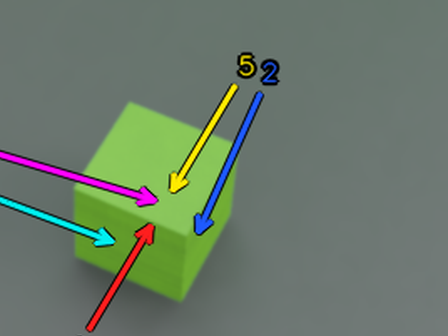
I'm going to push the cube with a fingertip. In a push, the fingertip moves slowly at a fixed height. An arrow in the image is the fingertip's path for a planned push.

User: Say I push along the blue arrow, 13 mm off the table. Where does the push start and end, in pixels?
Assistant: From (259, 94) to (198, 231)

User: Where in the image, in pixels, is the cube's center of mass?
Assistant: (155, 202)

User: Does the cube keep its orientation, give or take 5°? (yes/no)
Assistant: no
